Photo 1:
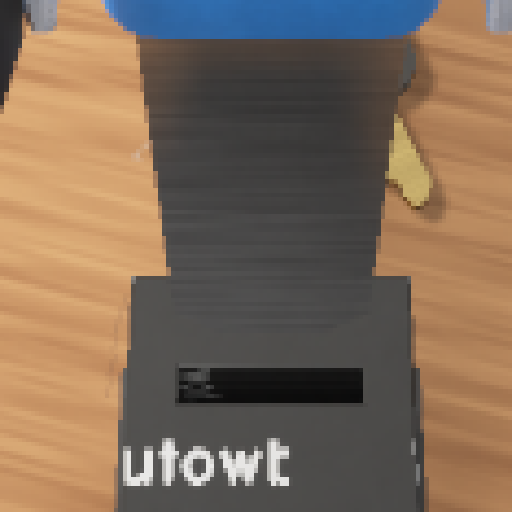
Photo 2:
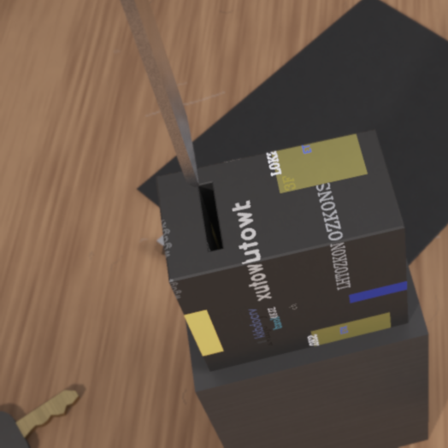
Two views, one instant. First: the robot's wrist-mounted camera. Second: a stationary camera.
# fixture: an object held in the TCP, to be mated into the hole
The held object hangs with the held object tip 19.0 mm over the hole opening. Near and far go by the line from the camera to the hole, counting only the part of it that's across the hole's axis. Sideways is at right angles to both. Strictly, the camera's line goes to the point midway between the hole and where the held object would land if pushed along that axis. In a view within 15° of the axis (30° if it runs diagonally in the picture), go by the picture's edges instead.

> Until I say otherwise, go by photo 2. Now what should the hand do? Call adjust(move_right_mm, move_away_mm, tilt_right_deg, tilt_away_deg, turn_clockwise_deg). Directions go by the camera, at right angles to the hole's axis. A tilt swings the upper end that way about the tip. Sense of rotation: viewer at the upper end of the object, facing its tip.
adjust(0.0, 0.0, 0, 0, 0)
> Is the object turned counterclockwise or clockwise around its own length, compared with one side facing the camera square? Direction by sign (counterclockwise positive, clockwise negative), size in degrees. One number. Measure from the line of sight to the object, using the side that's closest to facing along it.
-8.0
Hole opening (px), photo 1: (271, 384)
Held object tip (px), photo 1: (271, 327)
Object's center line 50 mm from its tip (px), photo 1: (271, 114)
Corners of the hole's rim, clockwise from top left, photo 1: (179, 367), (362, 367), (363, 401), (178, 401)
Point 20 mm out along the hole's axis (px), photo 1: (271, 324)
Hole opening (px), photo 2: (210, 215)
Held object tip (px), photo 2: (194, 169)
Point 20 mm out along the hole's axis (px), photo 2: (193, 167)
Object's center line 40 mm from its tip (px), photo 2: (151, 47)
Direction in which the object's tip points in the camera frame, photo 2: [0.02, 0.59, 0.81]
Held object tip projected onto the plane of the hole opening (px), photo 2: (210, 215)
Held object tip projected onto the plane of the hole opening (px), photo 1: (271, 384)
